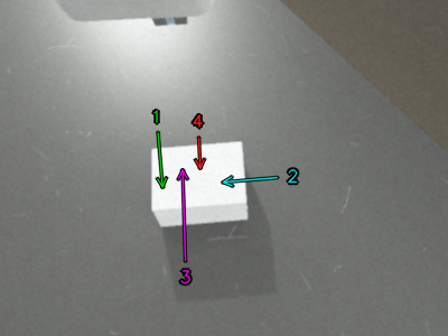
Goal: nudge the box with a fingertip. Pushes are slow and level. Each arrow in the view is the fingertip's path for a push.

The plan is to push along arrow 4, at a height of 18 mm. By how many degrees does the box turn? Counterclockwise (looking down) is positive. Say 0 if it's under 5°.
0
